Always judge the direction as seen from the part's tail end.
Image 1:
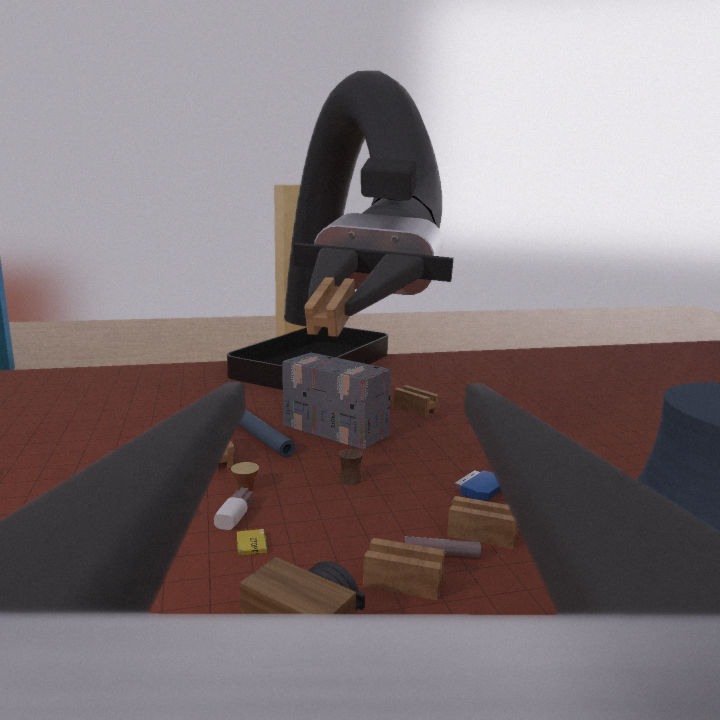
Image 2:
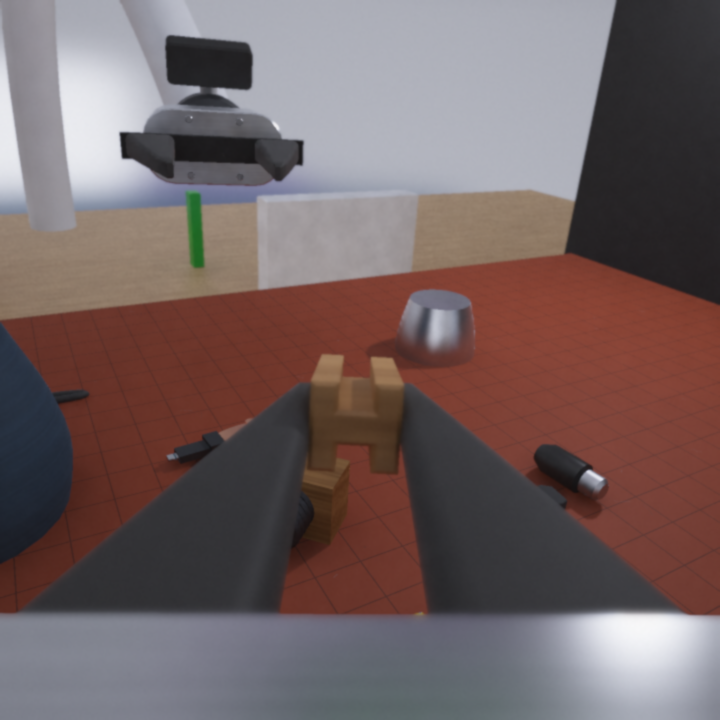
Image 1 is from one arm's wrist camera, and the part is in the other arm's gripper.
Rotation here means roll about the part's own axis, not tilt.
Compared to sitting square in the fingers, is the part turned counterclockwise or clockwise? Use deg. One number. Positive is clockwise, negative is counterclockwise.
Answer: 2.8
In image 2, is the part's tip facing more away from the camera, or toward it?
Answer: away
